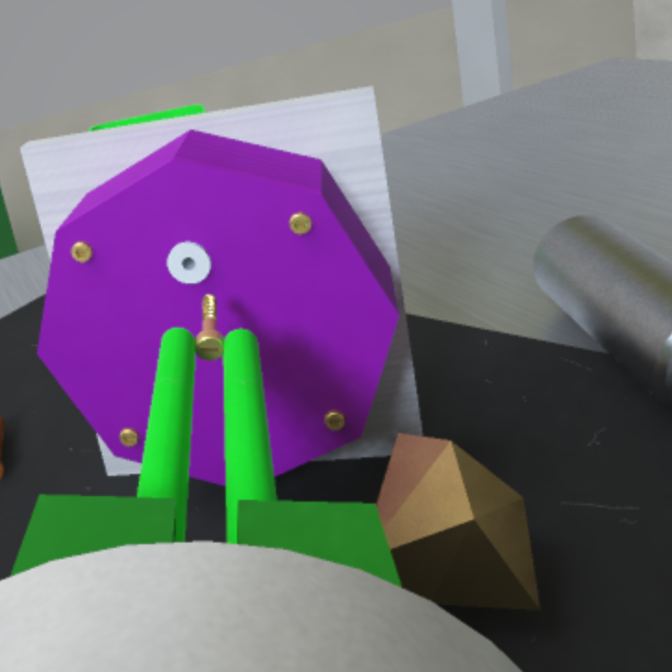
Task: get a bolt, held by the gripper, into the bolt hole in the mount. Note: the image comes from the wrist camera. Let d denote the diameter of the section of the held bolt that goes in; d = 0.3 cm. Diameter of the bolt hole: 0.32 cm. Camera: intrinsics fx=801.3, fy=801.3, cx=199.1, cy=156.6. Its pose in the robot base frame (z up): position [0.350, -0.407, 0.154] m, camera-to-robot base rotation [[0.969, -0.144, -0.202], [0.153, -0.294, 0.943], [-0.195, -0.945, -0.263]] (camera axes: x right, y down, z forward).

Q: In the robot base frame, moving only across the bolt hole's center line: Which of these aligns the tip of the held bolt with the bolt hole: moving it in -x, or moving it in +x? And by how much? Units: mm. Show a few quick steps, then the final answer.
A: Move right ≈ -6.8 mm, along [0.88, 0.01, -0.47]
Move away from the camera ≈ -1.8 mm, along [-0.47, 0.00, -0.88]
x: -6.8 × 0.88 + -1.8 × -0.47 = -5.1 mm
So: -x, 5.1 mm

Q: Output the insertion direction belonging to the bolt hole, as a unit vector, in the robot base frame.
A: [-0.01, 1.00, 0.00]

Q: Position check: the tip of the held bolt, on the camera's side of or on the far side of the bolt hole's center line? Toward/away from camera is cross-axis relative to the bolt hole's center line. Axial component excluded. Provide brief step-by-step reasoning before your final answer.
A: Tip at [209, 299], bolt hole at [188, 263]
Gap along the axis ≈ 9.6 mm
Pushed straight in, it lands at [215, 280]
Its miss has a component of 7.2 px away from the camera
Scale that way ≈ 3.99 px/mm
Offset = 7.2 / 3.99 = 1.8 mm
So: far side

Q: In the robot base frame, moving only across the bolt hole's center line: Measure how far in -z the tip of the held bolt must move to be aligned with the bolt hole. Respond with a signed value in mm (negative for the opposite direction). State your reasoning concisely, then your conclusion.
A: Move right ≈ -6.8 mm, along [0.88, 0.01, -0.47]
Move away from the camera ≈ -1.8 mm, along [-0.47, 0.00, -0.88]
z: -6.8 × -0.47 + -1.8 × -0.88 = 4.8 mm
So: -4.8

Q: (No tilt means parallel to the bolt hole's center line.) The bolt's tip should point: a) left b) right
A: b

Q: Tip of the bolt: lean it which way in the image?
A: Right

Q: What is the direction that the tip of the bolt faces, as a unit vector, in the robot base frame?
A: [-0.13, 0.99, 0.10]

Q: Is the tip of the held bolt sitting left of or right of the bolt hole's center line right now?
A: right

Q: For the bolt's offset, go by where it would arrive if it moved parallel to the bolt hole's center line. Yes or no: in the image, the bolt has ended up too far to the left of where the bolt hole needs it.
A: No

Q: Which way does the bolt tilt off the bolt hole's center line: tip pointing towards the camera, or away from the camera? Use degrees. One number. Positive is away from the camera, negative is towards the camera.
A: -2

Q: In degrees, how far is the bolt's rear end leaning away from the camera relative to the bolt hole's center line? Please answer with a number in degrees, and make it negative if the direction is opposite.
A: 2
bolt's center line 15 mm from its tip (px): [209, 340]
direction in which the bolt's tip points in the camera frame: [0.01, -0.37, 0.93]
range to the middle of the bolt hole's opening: 18.3 cm
